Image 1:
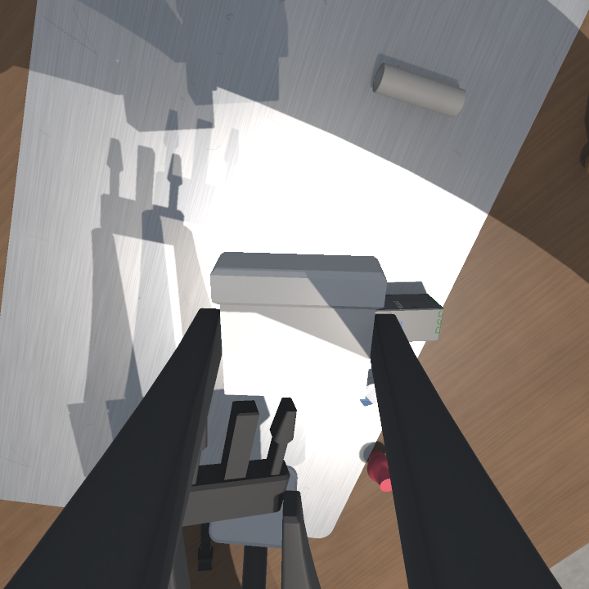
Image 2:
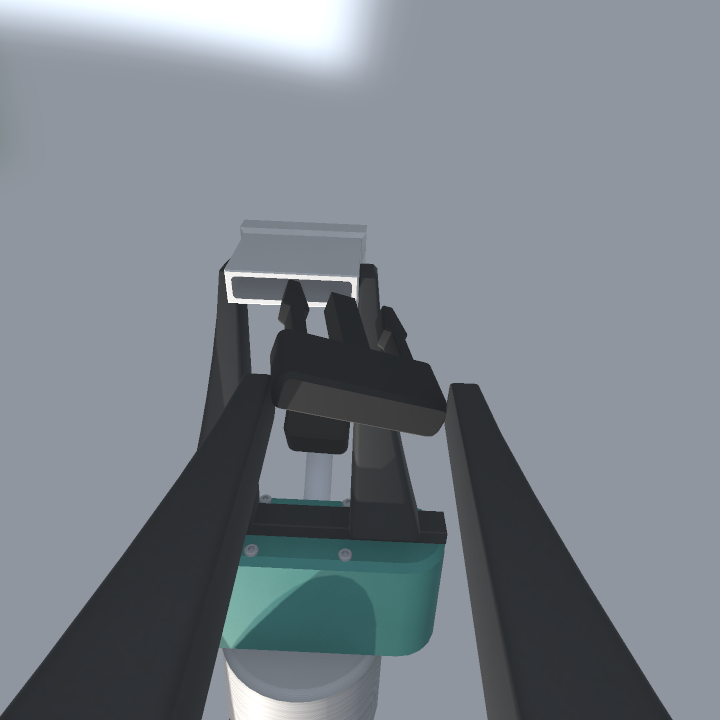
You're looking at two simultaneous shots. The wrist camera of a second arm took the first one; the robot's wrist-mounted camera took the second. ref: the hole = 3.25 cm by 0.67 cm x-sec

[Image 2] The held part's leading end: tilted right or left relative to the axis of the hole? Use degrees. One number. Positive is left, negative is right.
11

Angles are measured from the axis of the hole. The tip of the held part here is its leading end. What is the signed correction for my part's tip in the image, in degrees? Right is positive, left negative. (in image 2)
11°

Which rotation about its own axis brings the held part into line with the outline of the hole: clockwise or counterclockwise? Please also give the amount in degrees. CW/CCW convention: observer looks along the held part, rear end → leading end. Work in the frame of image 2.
Counterclockwise, 20°

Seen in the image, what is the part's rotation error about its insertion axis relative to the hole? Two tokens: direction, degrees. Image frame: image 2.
clockwise 20

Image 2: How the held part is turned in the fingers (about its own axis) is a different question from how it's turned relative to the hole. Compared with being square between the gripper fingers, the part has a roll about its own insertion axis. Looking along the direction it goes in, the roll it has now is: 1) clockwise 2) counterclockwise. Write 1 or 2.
1

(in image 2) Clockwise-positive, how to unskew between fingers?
-20°

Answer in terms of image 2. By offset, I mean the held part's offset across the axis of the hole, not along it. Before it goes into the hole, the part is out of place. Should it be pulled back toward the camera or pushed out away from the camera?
Pushed out
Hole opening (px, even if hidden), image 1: [295, 385]
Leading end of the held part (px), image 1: [246, 406]
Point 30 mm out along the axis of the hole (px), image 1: [292, 468]
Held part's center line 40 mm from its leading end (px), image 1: [225, 505]
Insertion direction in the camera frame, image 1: [0.02, -0.90, -0.43]
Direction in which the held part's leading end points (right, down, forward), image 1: [0.21, -0.89, -0.41]
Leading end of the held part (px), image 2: [339, 303]
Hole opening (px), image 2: [291, 290]
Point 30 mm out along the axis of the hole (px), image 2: [273, 351]
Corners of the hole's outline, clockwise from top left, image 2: [230, 276], [352, 281], [351, 303], [233, 298]
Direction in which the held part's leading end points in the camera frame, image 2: [-0.15, -0.58, 0.80]
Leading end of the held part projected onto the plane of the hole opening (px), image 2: [340, 288]
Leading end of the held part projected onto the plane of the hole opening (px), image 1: [245, 381]

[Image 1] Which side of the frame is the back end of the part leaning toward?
Left
